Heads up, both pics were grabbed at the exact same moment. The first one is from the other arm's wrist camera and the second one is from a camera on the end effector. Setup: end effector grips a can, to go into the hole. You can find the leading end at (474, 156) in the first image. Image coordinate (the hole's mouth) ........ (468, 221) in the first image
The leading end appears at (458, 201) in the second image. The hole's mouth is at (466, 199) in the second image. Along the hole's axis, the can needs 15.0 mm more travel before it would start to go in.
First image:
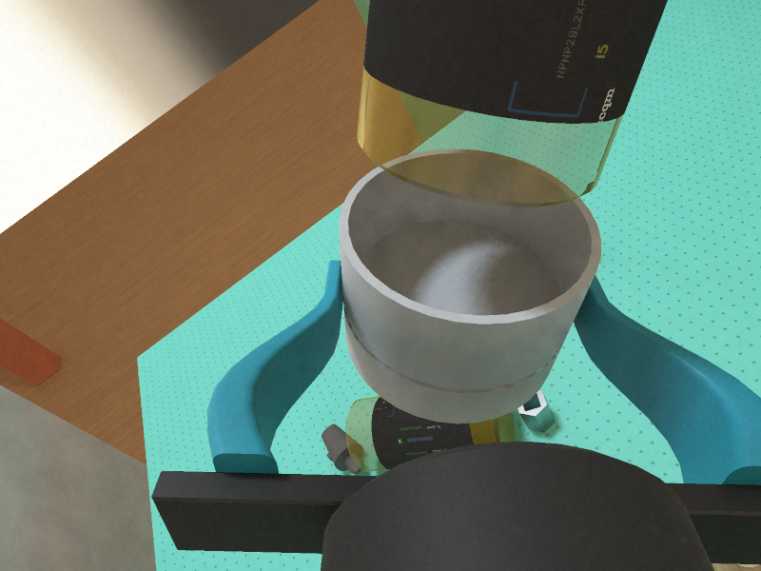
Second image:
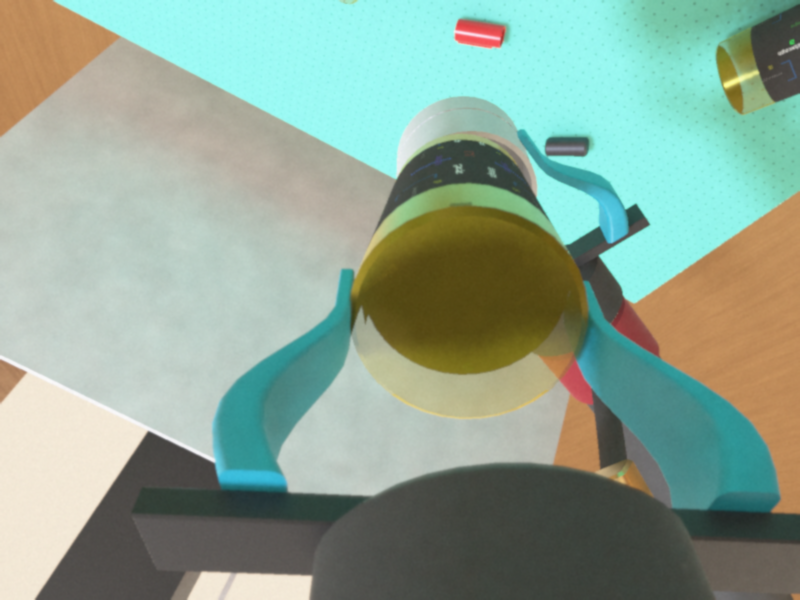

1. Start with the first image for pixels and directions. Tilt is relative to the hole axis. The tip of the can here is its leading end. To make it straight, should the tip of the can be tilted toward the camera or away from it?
The tip should be tilted 15° away from the camera.

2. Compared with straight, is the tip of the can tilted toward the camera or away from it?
The tip is tilted 15° toward the camera.

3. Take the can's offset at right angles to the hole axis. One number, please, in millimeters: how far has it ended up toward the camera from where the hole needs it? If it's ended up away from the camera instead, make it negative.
-8.6 mm
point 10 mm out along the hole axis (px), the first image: (473, 192)
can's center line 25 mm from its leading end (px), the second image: (459, 216)
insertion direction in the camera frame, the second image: [0.01, -0.63, 0.78]
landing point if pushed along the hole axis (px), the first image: (466, 201)
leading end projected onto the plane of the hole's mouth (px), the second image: (456, 186)

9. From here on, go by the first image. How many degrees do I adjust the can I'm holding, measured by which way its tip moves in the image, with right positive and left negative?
3°
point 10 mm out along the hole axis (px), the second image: (468, 209)
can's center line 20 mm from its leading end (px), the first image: (492, 77)

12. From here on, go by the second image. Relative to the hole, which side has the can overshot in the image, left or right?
Left

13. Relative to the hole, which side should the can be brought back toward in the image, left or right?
Right

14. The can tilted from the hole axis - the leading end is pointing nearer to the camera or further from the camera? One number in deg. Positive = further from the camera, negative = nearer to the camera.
15

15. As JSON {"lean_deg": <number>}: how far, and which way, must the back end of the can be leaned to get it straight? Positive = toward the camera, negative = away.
{"lean_deg": -15}
